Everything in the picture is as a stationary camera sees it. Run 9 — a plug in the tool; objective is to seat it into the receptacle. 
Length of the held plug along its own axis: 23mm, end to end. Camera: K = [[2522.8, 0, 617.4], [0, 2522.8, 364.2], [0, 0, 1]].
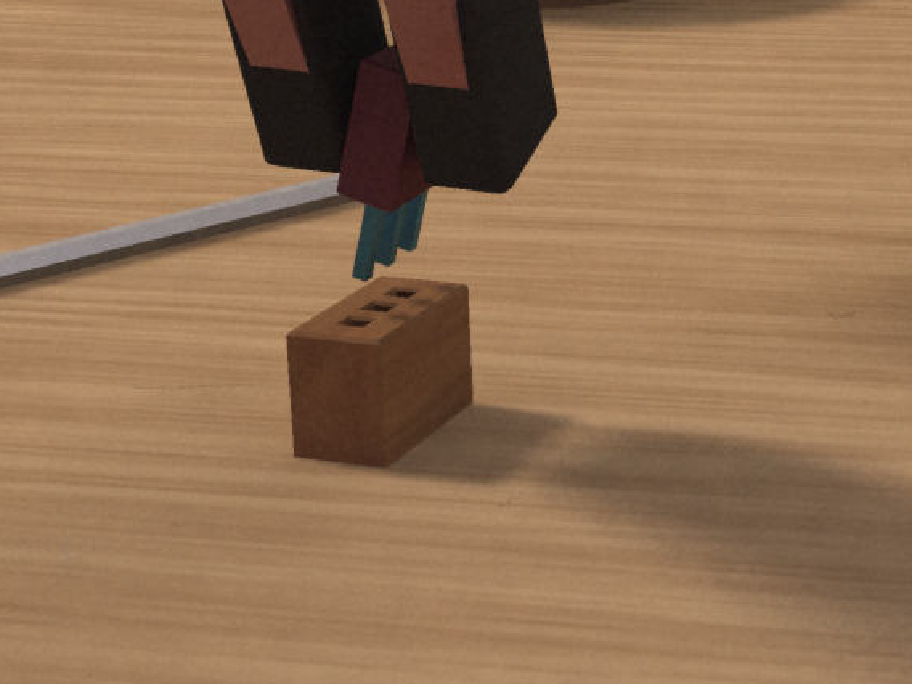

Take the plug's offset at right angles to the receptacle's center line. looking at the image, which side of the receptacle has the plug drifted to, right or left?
right

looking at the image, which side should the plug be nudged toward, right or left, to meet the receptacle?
left

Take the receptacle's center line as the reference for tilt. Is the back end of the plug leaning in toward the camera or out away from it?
toward

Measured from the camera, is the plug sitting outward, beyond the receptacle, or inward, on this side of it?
Outward

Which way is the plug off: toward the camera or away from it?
Away from the camera, 3 mm.

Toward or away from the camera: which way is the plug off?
Away from the camera

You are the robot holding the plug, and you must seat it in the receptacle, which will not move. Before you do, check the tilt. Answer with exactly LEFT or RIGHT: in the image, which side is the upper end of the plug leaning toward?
RIGHT
